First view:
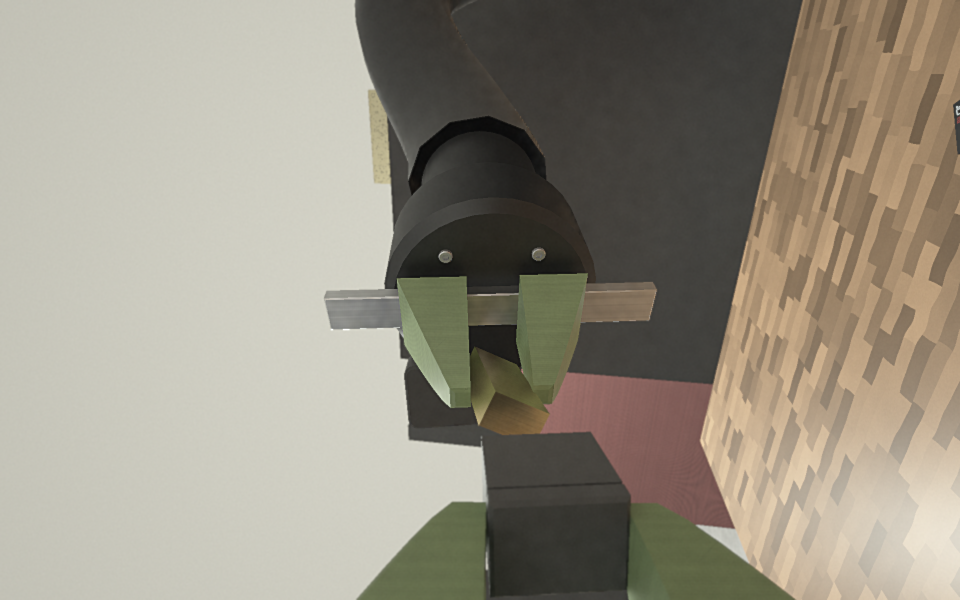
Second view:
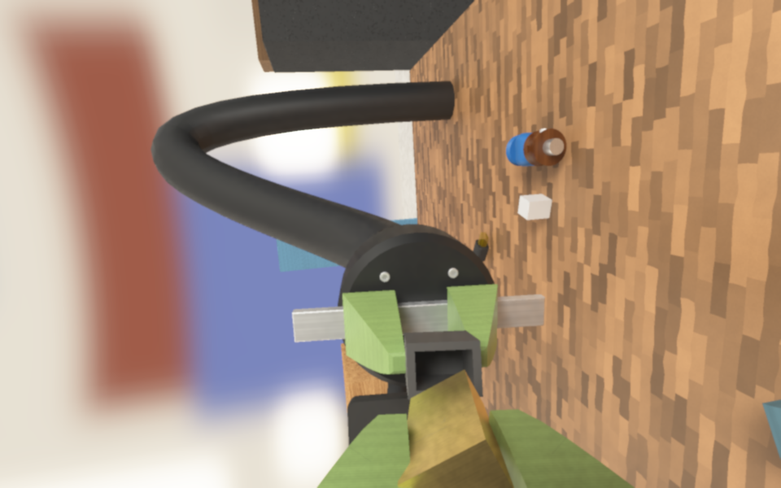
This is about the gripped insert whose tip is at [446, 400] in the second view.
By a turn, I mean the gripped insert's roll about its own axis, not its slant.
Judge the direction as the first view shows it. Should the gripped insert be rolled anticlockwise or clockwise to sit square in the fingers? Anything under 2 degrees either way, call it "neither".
anticlockwise
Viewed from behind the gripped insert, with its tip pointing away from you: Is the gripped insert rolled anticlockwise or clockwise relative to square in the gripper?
anticlockwise
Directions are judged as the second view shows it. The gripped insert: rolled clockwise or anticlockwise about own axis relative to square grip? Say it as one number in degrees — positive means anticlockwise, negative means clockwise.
+27
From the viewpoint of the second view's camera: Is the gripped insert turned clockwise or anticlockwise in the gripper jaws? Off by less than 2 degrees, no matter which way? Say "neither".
anticlockwise
